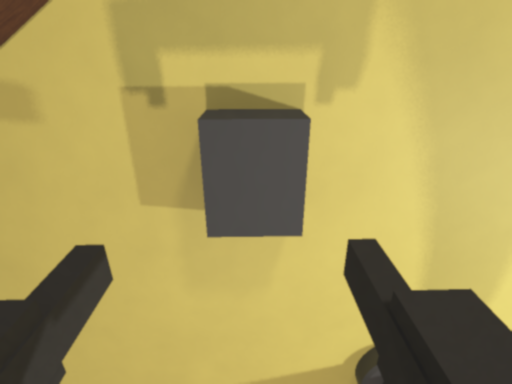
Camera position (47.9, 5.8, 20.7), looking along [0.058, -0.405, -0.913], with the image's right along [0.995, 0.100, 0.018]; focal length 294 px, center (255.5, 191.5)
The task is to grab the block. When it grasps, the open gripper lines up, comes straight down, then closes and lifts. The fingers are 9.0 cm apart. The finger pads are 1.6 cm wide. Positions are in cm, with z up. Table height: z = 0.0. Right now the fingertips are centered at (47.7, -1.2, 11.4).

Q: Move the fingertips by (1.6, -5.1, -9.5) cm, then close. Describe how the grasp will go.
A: The fingers miss it, and close on air.

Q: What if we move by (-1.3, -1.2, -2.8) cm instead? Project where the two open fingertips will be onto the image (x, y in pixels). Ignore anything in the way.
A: (109, 243) and (295, 239)

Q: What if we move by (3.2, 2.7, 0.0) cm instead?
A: (196, 205) and (451, 200)

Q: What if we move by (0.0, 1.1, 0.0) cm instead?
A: (107, 236) and (351, 231)

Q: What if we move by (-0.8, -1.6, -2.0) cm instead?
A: (114, 260) and (307, 256)
